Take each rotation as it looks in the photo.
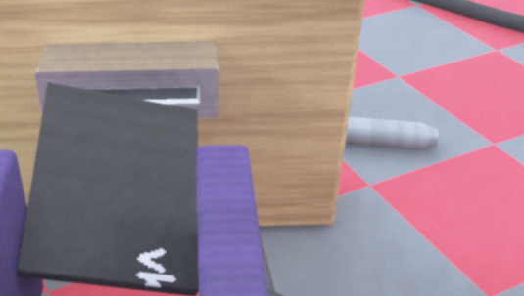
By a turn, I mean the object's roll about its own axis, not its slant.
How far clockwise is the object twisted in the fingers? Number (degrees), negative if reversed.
+17.6

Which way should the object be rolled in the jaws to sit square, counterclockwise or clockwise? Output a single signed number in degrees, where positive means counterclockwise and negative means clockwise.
+17.6
